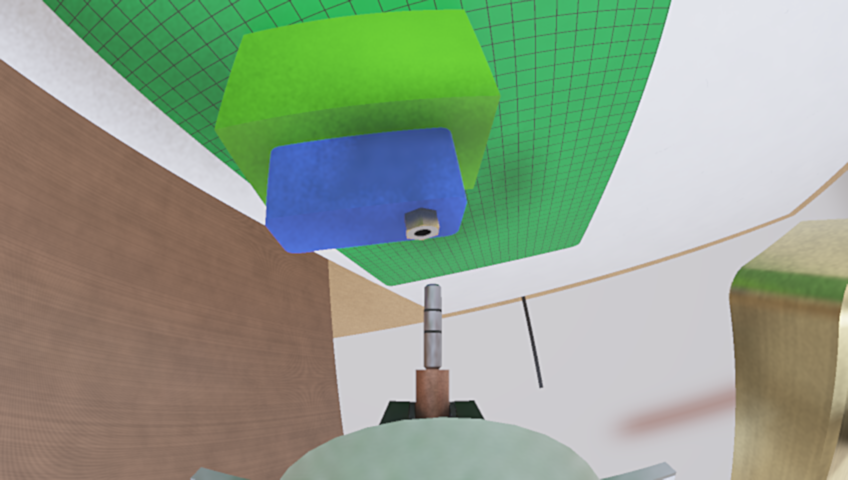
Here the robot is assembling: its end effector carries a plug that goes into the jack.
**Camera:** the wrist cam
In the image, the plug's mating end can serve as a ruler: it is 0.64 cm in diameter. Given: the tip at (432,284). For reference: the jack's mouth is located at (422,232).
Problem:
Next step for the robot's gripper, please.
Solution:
Tilt the plug's back end 9° right and 2° towards the camera, pivoting on its tip. Move the plug 0.7 mm left. Then guide it straight in.
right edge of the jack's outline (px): (431,231)
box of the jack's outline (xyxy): [414, 228, 431, 236]
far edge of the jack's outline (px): (423,236)
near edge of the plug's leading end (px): (432,283)
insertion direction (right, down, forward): [-0.14, -0.91, 0.39]
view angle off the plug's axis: 77°
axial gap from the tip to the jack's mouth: 20.6 mm
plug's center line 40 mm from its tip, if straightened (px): (450,396)
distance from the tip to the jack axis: 0.8 mm
